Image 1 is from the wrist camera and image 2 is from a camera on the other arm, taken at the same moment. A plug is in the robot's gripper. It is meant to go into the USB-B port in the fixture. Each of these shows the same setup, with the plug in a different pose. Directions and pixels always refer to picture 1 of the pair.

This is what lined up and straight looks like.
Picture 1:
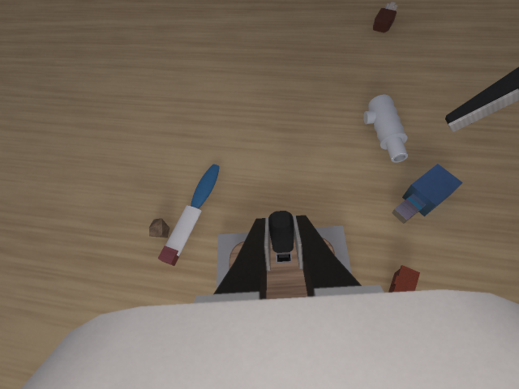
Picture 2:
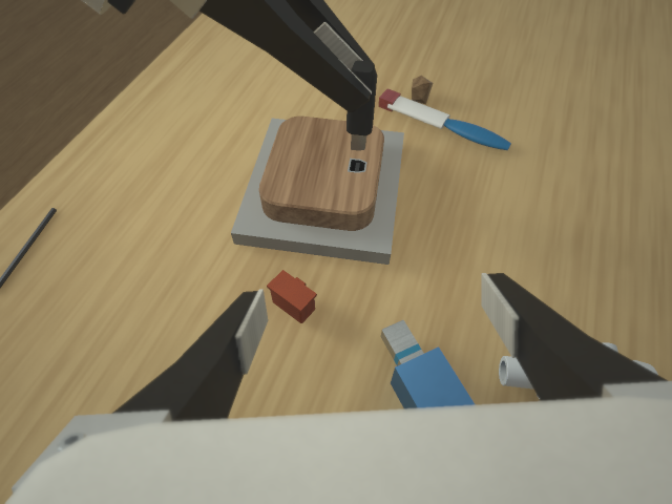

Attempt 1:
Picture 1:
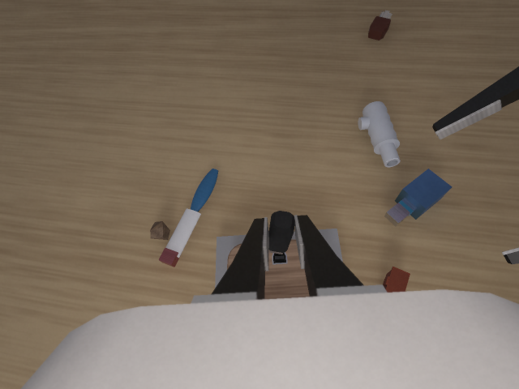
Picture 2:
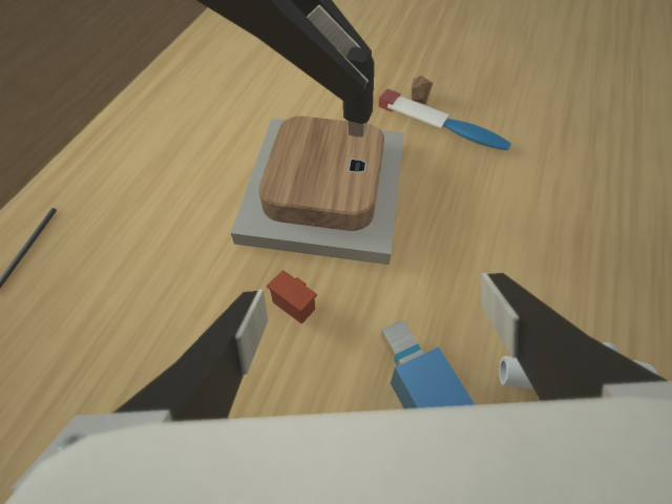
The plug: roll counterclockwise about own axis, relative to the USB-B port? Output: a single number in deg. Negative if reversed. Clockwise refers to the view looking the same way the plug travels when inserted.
-11.2
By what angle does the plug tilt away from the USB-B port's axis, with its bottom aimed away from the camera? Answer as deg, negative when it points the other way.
2.0
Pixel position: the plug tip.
(276, 247)
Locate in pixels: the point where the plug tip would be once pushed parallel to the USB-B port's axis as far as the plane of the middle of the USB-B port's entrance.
(278, 258)

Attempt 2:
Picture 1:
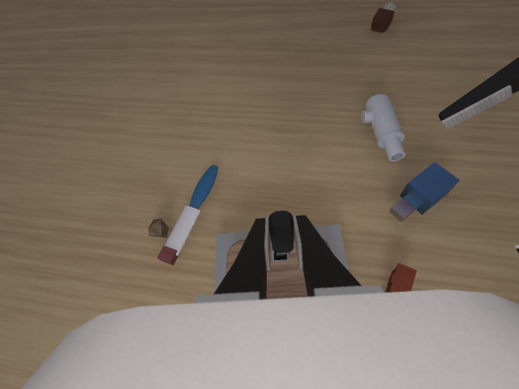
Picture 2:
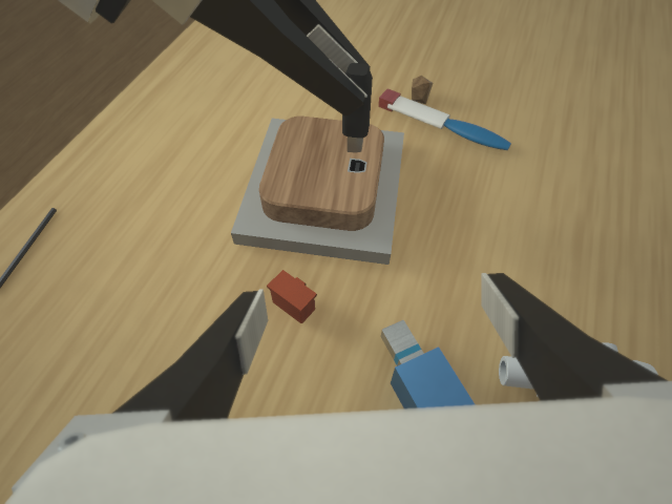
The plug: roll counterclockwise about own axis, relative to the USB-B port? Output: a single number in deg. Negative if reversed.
0.0
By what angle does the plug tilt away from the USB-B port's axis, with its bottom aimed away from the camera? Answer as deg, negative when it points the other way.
0.6
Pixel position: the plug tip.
(283, 248)
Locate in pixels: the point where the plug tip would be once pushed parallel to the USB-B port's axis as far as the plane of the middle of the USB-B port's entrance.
(284, 256)

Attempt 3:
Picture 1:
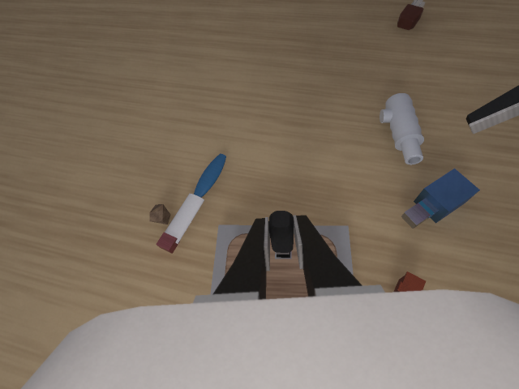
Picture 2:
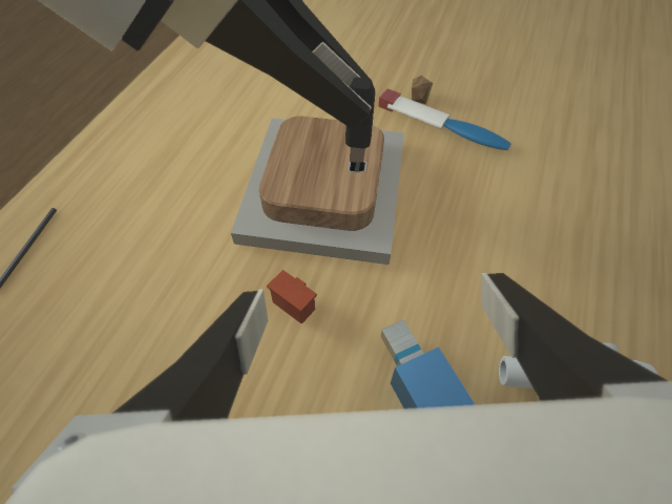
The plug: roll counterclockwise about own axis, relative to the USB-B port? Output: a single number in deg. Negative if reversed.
0.0
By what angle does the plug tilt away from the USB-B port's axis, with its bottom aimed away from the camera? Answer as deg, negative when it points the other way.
-0.1
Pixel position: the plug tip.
(283, 248)
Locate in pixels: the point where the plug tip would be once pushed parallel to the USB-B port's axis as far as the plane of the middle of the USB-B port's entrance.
(283, 251)

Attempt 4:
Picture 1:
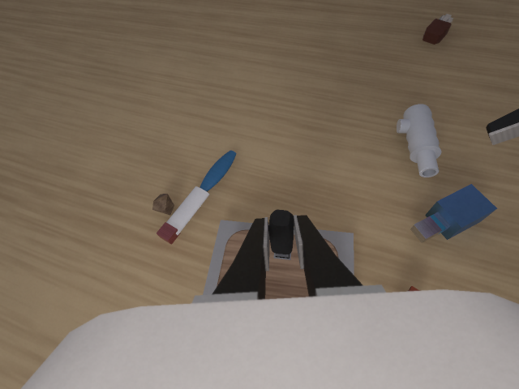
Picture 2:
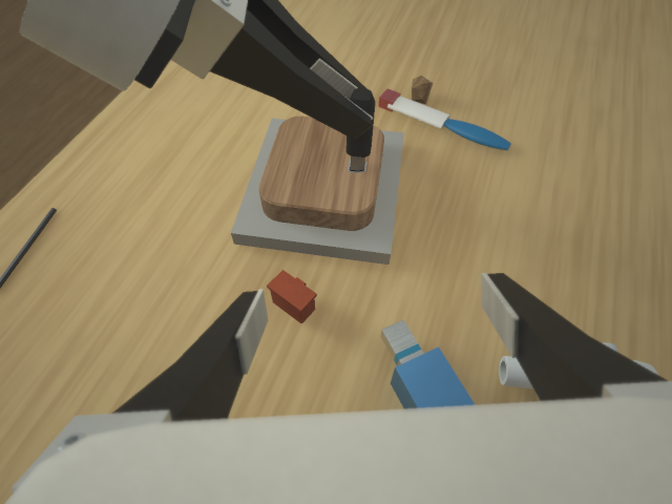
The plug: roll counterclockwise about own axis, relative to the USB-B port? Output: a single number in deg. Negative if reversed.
0.0
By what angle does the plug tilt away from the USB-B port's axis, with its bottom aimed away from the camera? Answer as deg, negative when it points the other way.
0.0
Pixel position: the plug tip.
(282, 251)
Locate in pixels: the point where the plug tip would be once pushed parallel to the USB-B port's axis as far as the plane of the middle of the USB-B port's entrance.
(282, 251)

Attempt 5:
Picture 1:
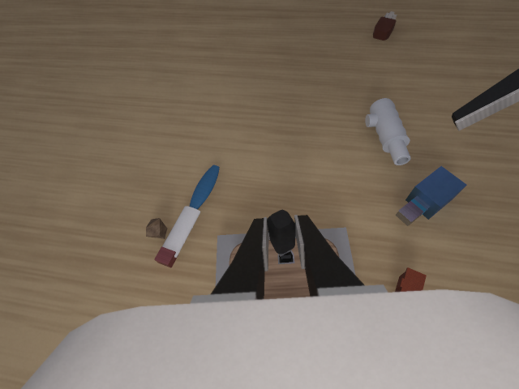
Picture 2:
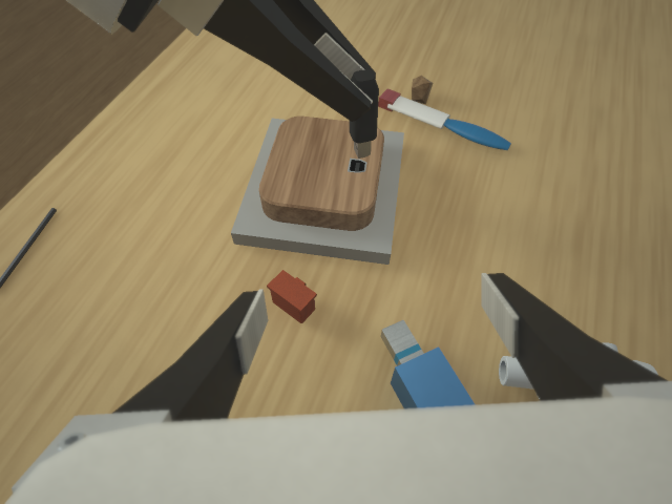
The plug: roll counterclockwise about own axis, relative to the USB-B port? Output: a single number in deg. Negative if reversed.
24.2
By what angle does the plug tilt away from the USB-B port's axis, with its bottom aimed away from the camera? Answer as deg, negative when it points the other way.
2.5
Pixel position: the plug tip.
(283, 248)
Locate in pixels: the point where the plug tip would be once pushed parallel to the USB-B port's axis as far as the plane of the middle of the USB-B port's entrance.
(283, 253)
